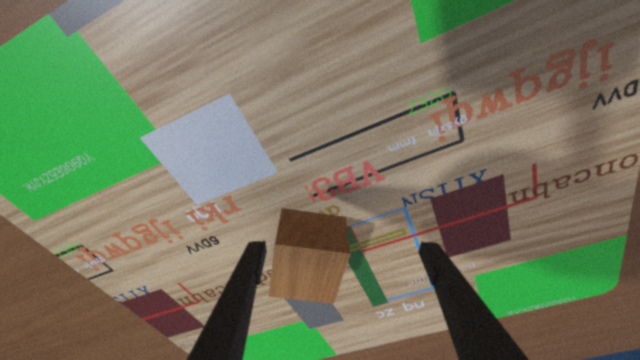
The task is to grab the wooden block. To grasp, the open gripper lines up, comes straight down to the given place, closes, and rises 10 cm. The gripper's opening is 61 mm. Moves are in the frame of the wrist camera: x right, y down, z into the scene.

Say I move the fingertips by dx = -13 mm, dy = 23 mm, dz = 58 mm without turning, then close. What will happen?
It's held firmly, and lifts cleanly.

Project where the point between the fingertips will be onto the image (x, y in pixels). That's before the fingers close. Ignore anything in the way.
[313, 261]

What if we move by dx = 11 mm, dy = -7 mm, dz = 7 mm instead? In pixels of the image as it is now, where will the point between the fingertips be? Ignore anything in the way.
[366, 225]

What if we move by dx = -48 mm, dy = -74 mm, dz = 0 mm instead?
[223, 60]

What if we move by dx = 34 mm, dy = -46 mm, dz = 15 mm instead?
[416, 135]
